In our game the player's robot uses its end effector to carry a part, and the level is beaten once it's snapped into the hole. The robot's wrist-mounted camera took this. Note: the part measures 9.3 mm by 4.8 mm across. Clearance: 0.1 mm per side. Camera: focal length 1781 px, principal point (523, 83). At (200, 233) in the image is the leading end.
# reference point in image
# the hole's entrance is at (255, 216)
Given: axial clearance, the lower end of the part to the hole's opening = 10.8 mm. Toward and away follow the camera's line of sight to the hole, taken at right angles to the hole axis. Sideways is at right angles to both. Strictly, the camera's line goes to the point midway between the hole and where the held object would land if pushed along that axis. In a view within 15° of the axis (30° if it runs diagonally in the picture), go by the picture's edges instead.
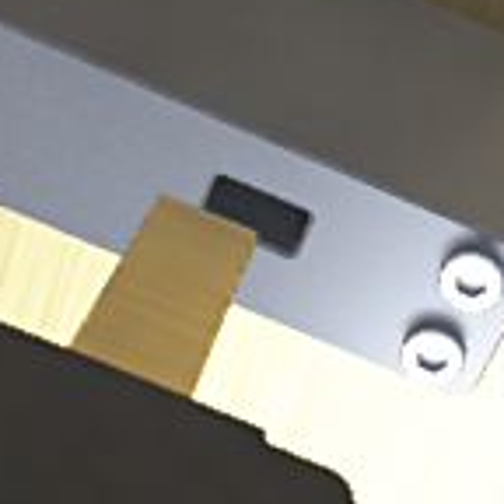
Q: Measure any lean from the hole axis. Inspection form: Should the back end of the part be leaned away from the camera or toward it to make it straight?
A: The back end should be leaned 11° away from the camera.
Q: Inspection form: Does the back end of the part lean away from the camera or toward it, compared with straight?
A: The back end leans 11° toward the camera.
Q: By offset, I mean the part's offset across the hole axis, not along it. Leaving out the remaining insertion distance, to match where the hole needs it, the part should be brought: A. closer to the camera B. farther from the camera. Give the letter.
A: B
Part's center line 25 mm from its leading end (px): (140, 355)
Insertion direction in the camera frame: [0.08, -0.42, 0.90]
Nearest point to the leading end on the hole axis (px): (227, 277)
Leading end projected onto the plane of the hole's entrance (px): (230, 174)
